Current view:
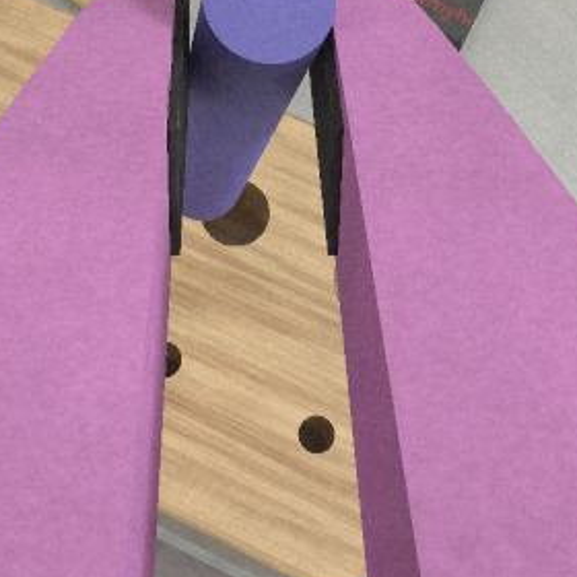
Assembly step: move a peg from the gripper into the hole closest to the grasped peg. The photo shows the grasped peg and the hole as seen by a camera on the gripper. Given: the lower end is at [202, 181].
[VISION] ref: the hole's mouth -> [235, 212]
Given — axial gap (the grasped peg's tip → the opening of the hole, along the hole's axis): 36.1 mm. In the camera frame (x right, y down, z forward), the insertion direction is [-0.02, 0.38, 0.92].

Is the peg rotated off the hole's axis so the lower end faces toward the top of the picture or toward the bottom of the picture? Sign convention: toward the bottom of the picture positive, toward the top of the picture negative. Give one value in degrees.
-6
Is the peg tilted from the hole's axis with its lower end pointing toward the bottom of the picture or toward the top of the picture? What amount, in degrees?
6° up
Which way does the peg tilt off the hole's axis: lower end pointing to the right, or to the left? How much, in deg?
4° left
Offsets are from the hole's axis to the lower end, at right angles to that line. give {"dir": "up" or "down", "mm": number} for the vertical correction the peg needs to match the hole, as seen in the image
{"dir": "up", "mm": 5}
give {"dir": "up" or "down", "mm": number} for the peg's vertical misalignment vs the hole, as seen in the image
{"dir": "down", "mm": 5}
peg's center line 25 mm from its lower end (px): [215, 145]
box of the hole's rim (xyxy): [200, 178, 269, 246]
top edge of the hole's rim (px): [235, 178]
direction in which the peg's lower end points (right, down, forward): [-0.09, 0.29, 0.95]
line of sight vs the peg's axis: 11°
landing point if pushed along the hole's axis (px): [201, 240]
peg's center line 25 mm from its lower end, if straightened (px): [203, 127]
